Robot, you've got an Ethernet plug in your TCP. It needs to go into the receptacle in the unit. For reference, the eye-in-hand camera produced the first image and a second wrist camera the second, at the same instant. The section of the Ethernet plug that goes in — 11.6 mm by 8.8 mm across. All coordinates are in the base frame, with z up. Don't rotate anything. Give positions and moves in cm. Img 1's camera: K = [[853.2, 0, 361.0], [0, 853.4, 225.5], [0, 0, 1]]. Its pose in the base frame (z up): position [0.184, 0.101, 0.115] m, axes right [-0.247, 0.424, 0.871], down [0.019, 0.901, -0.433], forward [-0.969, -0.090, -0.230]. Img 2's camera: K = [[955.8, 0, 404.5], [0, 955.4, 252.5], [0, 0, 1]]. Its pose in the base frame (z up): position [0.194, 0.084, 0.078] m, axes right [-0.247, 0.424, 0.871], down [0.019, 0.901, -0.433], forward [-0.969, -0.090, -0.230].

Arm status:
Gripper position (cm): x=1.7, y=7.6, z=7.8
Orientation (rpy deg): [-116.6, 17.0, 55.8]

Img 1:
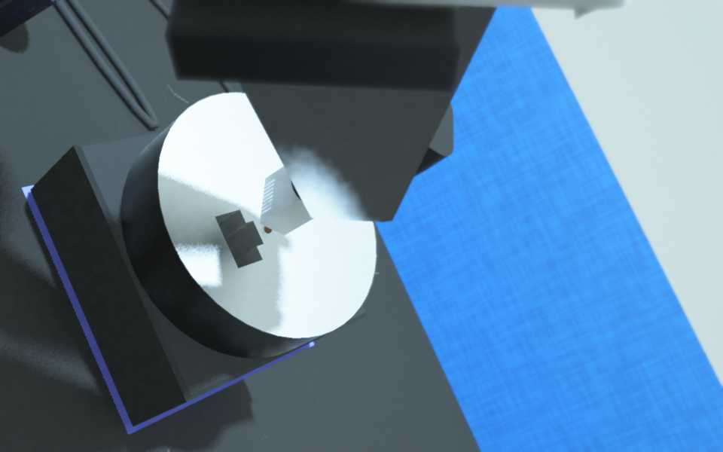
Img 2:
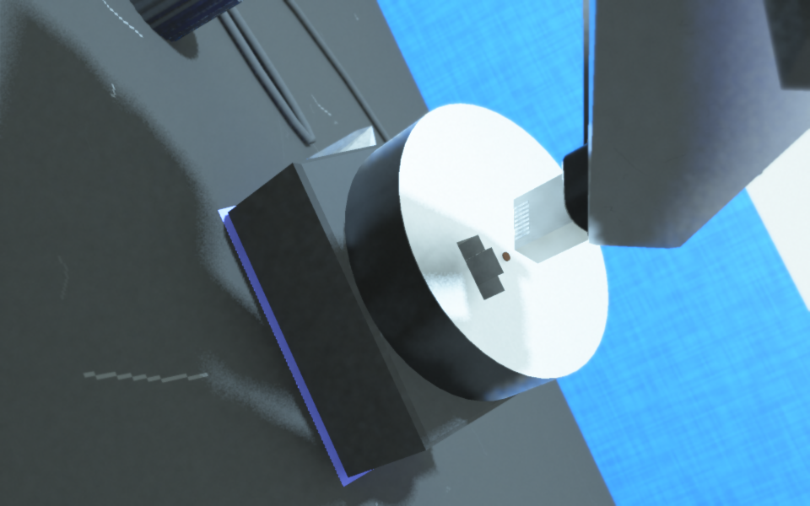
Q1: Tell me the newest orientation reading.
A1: [-116.6, 17.0, 55.8]
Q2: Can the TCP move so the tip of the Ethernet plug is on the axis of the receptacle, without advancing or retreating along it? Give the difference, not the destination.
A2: x=0.3, y=0.2, z=-0.2
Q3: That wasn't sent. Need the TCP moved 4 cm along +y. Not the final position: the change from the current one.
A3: x=0.0, y=4.0, z=0.0
